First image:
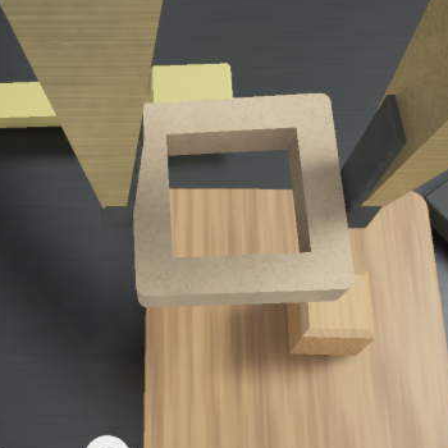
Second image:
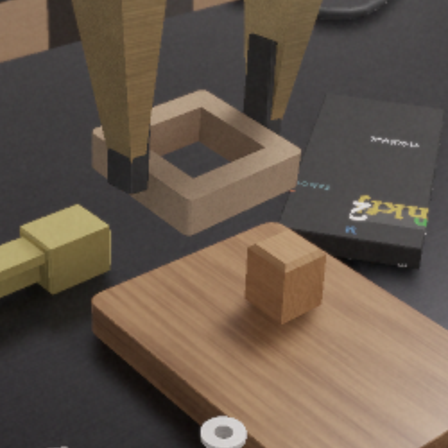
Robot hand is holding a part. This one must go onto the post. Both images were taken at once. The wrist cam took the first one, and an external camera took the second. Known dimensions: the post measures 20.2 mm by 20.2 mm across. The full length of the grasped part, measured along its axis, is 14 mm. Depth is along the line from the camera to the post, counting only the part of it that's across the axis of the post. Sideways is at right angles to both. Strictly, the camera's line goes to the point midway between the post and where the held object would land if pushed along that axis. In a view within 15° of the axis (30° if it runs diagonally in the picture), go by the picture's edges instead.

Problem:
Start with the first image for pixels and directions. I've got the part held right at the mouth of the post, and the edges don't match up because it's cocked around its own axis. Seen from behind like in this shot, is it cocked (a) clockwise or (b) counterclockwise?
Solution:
b
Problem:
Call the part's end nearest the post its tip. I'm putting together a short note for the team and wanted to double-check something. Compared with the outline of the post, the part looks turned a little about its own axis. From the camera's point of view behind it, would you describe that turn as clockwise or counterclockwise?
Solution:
Counterclockwise
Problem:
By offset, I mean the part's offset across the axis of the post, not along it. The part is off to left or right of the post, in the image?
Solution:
Left
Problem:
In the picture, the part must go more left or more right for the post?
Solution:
More right
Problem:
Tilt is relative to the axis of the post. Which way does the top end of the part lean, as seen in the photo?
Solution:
Right
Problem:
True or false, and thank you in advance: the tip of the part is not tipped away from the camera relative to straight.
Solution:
False
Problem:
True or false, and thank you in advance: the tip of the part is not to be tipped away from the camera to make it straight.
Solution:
True
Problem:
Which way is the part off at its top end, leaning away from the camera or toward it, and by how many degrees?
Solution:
Toward the camera, 4°
